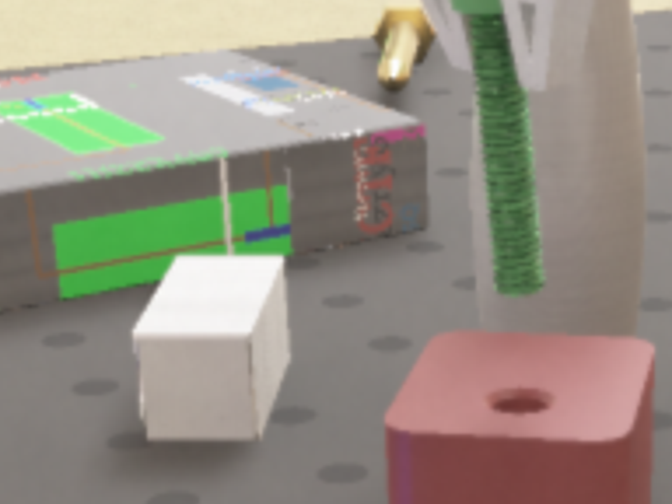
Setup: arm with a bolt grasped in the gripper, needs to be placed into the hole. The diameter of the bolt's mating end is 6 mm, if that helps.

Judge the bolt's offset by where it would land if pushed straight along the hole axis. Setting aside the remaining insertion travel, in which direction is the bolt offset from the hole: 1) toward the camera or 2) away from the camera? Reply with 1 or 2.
2

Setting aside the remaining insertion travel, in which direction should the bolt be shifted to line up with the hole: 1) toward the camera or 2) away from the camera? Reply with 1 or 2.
1

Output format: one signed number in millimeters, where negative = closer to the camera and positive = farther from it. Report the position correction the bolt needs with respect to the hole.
-2

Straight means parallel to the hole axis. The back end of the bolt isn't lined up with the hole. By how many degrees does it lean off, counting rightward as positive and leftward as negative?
-4°
